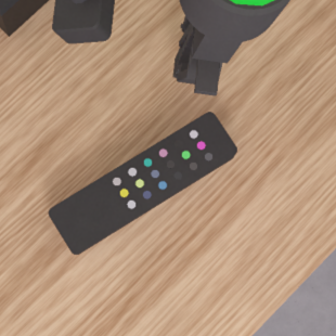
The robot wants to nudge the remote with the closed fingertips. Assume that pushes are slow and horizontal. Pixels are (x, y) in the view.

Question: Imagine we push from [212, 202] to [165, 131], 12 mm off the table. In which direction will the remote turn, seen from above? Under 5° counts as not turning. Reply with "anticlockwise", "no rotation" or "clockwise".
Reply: anticlockwise
